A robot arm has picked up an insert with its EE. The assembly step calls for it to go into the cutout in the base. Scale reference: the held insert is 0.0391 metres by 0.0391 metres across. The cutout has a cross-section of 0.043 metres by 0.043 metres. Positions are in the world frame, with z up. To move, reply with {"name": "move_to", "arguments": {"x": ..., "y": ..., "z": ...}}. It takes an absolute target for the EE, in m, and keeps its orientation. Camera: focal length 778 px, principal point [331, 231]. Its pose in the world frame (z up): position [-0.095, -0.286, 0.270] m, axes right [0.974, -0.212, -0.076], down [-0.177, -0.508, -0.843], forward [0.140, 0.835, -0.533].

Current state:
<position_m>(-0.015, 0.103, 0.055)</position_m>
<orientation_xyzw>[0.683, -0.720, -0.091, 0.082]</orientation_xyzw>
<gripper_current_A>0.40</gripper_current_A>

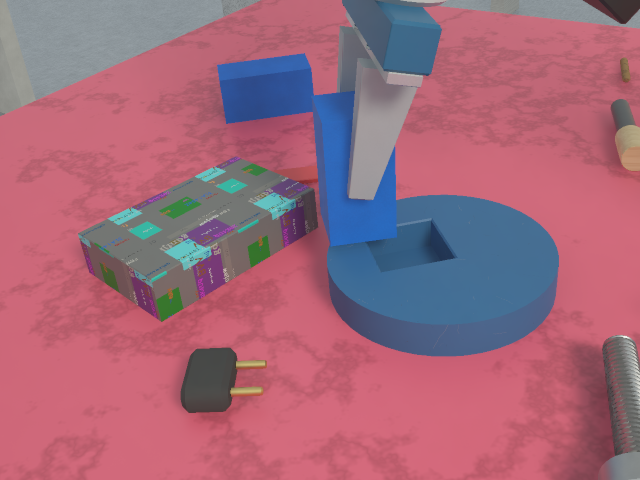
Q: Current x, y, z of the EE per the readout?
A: (-0.015, 0.103, 0.055)
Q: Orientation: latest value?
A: [0.683, -0.720, -0.091, 0.082]
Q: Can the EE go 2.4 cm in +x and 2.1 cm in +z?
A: {"name": "move_to", "arguments": {"x": 0.009, "y": 0.103, "z": 0.076}}
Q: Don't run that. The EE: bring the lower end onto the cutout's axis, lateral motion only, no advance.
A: {"name": "move_to", "arguments": {"x": 0.008, "y": 0.077, "z": 0.055}}
